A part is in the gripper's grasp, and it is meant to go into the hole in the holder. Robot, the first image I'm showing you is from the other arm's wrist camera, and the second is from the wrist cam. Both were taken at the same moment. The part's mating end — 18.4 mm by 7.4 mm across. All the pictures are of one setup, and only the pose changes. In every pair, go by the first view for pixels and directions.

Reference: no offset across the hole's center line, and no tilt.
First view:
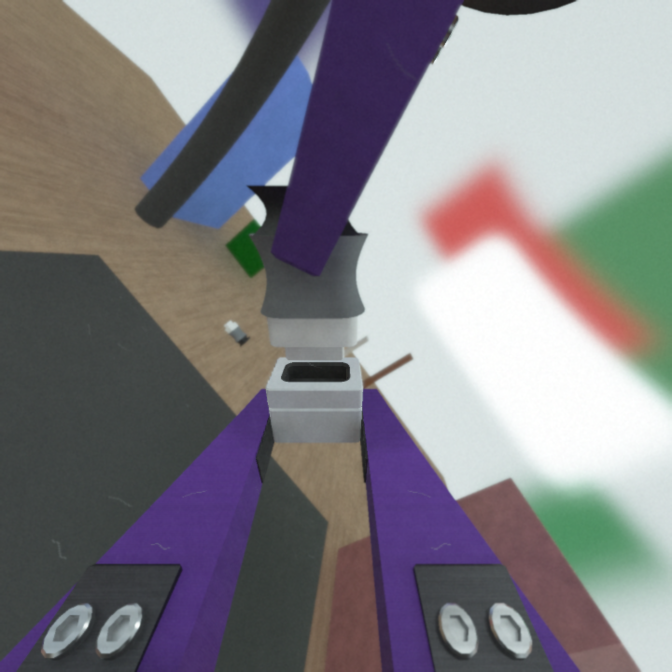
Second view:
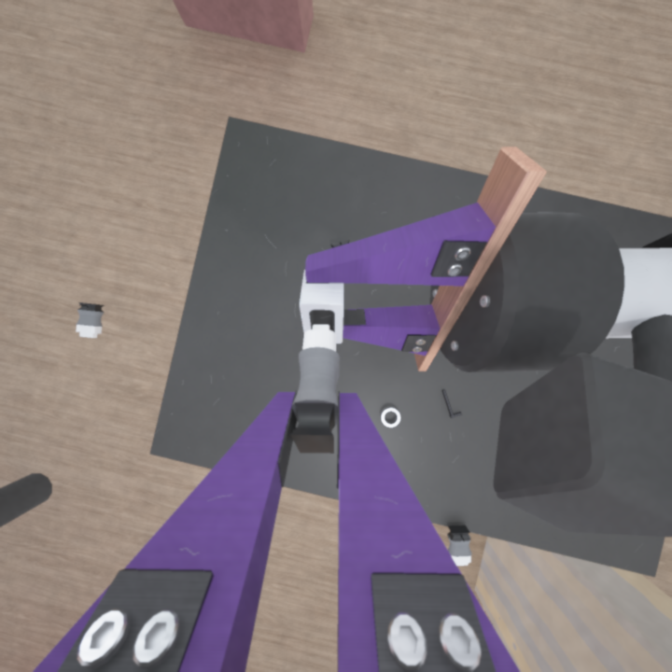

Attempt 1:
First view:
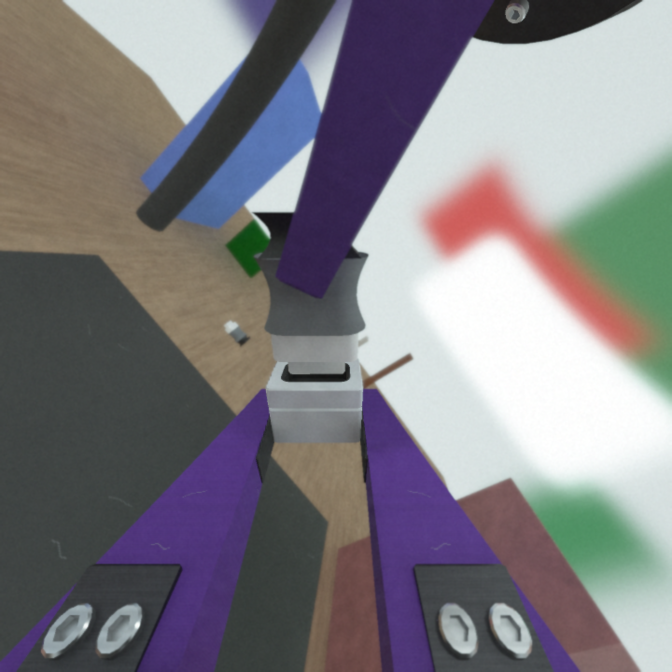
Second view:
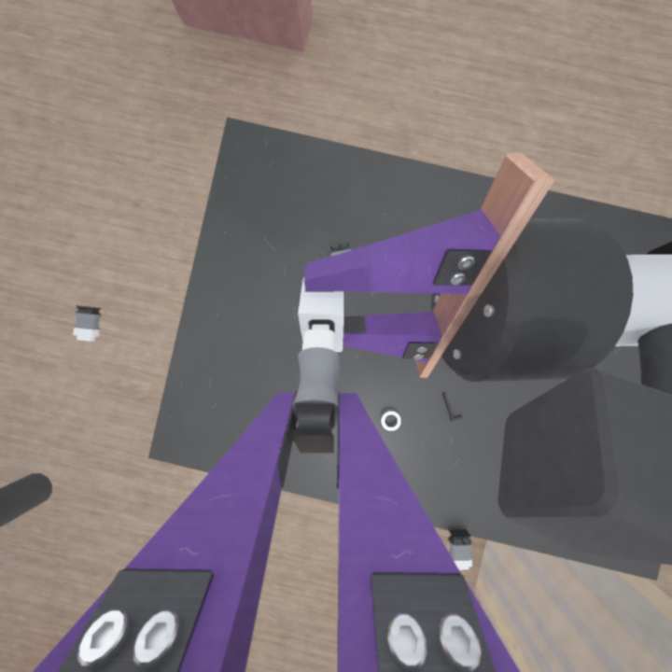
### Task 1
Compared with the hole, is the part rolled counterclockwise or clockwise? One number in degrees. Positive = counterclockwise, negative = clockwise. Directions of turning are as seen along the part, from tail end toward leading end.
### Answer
0
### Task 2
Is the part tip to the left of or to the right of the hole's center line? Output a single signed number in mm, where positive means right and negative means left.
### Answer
0
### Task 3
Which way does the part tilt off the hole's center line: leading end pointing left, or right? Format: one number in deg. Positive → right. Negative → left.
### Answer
0
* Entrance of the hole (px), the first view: [316, 371]

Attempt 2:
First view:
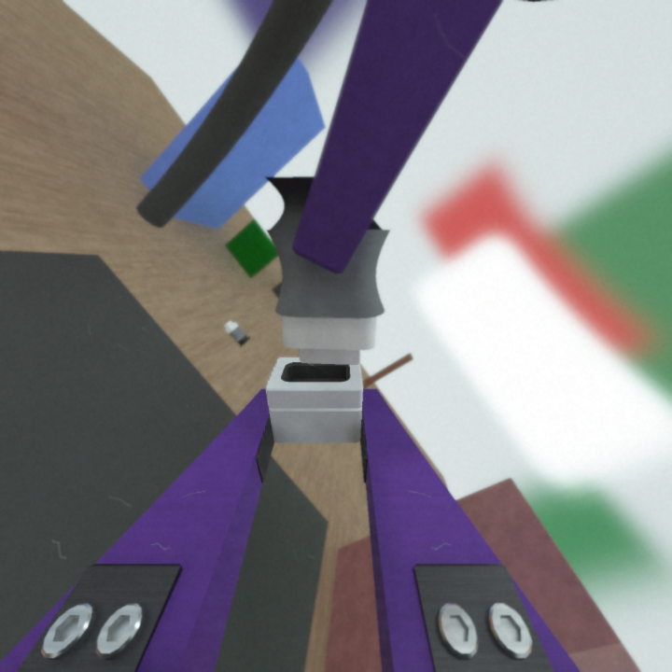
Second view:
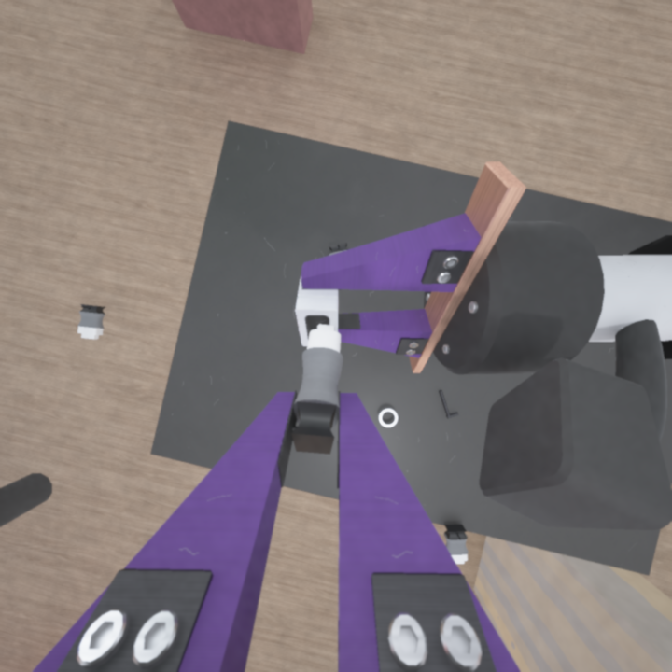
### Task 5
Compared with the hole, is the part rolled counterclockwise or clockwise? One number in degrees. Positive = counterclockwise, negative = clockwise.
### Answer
-4
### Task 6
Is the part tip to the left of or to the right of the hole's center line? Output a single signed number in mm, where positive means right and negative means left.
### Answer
5
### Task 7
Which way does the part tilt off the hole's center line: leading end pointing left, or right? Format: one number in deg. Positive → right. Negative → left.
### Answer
0
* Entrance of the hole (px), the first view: [316, 371]

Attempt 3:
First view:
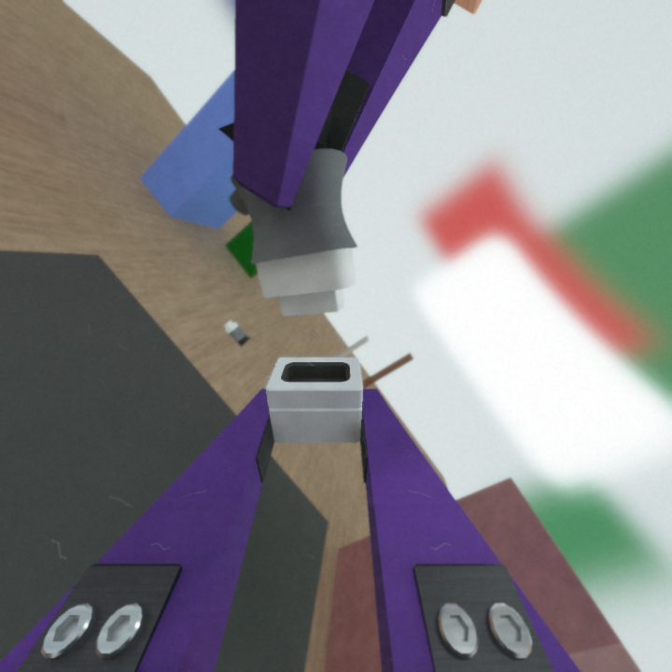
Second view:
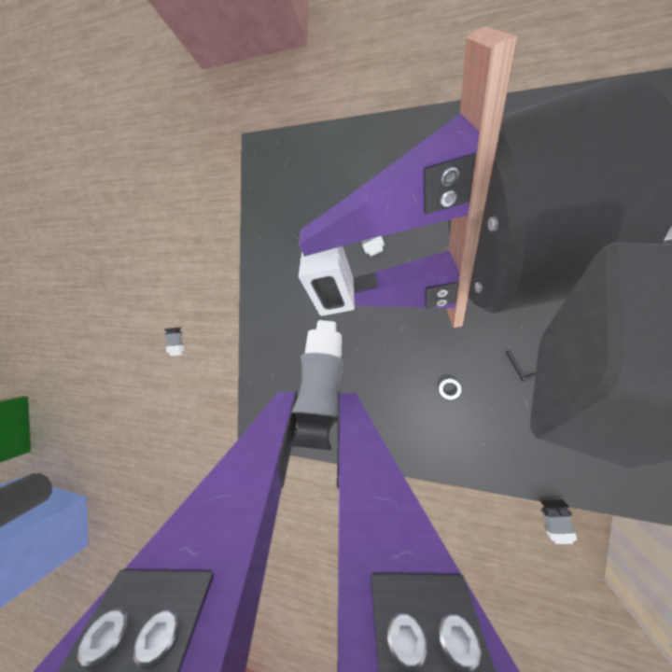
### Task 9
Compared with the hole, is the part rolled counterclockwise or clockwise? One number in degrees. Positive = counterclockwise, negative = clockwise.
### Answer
-17
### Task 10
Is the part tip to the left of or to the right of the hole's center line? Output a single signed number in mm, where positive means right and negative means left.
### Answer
0
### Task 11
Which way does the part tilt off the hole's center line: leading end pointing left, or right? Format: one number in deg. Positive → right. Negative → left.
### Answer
8
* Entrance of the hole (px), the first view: [316, 371]
